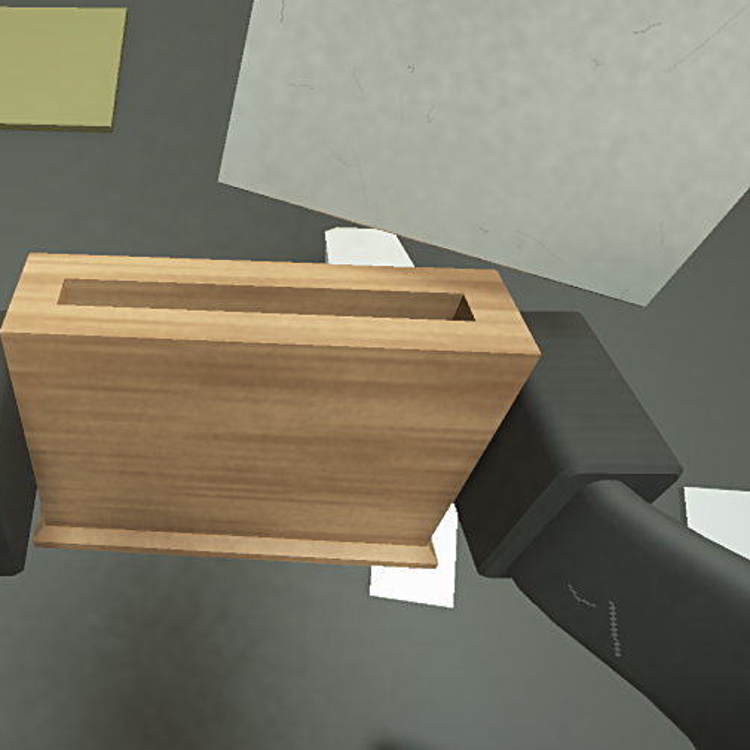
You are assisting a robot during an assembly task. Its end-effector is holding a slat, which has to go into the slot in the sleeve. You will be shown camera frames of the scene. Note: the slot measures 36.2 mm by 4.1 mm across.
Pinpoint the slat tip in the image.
x=421, y=233

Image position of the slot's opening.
x=262, y=299

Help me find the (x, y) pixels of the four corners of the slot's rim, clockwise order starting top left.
x=64, y=278, x=463, y=293, x=476, y=321, x=56, y=304

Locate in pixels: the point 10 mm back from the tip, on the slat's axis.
x=483, y=108

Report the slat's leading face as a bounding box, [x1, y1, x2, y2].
[217, 167, 643, 308]

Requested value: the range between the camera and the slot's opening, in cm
5.7 cm

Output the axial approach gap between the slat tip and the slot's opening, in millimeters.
5.1 mm

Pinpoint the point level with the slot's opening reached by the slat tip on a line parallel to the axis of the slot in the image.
x=403, y=285

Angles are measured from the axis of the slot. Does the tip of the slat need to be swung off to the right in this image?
Yes.

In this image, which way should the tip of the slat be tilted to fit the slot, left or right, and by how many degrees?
Right, 7 degrees

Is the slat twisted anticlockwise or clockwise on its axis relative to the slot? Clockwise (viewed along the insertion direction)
Clockwise

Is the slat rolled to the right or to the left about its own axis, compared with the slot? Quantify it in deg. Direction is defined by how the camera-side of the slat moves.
Left, 16°

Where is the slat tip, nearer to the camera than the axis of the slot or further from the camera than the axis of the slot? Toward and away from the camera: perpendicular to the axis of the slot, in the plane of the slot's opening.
Further
